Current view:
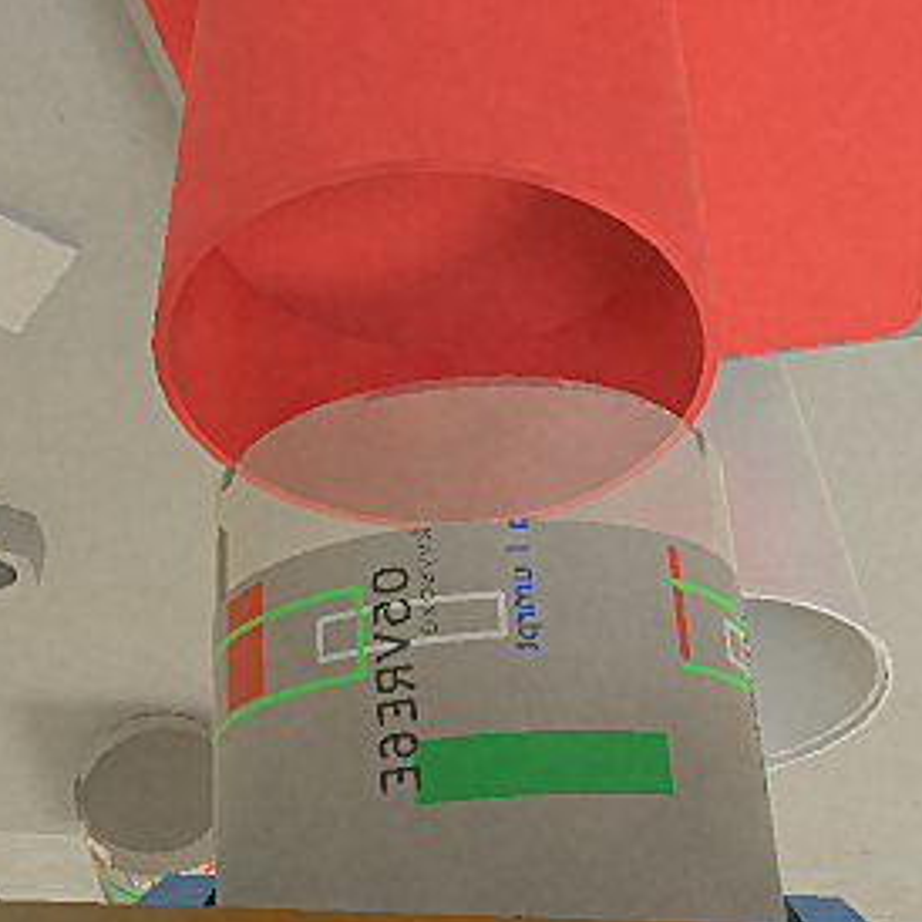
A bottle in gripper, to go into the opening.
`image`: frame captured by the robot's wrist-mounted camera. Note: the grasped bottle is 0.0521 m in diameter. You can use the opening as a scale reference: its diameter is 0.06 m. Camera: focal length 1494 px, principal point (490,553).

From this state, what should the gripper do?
Swing the bottle's back end 3 deg left and 12 deg closer to the camera, pivoting on its leading end. Shift the bottle 3 mm left and 4 mm farther from the camera. Then slide it straight in.
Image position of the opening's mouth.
(437,373)
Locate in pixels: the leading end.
(467,483)
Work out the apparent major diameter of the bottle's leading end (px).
466
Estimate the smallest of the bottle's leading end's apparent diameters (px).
186
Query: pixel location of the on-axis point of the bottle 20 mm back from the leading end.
(481,669)
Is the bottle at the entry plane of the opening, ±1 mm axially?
No
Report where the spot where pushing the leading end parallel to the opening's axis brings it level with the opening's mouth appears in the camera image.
(466,347)
